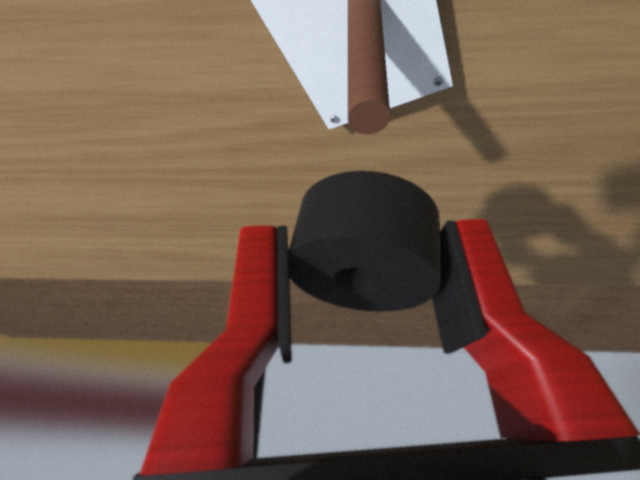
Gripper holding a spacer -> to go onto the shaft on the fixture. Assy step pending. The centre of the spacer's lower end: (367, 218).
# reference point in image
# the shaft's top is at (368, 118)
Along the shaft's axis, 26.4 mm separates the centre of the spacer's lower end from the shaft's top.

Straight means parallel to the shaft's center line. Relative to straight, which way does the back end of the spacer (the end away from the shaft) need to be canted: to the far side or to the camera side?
Far side
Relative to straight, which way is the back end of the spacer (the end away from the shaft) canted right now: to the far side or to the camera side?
Camera side
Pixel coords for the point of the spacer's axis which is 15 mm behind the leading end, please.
(361, 265)
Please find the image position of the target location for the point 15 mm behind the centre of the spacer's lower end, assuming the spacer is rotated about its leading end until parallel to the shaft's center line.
(369, 268)
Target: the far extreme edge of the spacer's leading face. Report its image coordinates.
(368, 254)
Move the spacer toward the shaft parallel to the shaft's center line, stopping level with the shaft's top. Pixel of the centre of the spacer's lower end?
(365, 148)
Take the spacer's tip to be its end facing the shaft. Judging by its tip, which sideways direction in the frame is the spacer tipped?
Right
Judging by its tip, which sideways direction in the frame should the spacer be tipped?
Left
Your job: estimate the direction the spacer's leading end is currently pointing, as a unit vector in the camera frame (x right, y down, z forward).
[0.18, -0.83, 0.54]
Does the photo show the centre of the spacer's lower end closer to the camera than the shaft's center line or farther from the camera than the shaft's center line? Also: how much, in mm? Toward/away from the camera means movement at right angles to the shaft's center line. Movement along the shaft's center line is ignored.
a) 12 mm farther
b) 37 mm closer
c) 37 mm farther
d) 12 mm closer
a
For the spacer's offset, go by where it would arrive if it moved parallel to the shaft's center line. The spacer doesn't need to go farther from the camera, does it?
No, it doesn't.
